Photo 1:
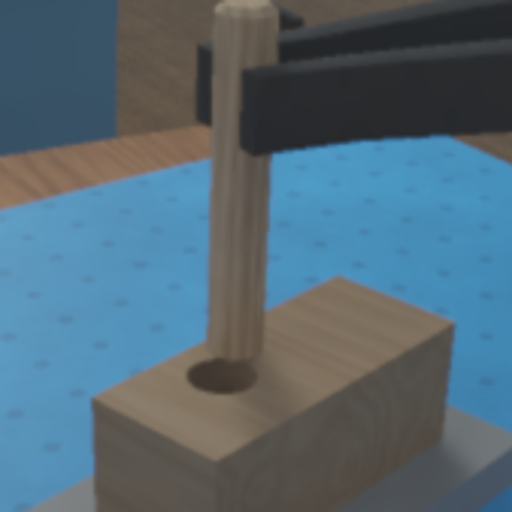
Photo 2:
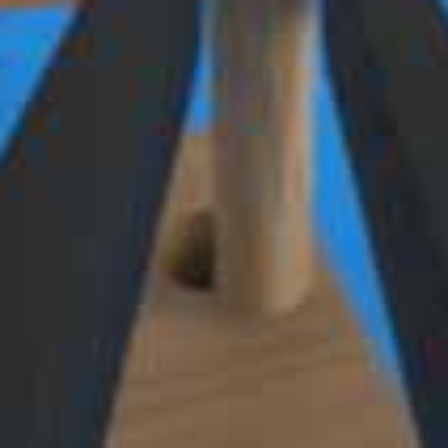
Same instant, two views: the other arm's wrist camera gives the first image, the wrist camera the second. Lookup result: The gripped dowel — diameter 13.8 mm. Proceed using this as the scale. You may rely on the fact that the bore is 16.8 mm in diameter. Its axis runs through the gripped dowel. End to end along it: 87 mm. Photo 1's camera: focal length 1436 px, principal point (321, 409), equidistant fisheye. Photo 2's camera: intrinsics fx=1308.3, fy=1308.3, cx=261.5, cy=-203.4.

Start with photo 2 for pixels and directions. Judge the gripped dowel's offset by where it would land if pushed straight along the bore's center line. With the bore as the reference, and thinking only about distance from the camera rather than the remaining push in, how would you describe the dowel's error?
Closer to the camera than the target
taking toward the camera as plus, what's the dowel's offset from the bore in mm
+8.2 mm
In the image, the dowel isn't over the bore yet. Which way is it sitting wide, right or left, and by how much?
Right, 7.7 mm
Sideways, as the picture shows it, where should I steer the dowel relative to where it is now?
Further left
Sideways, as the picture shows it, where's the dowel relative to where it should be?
Too far right
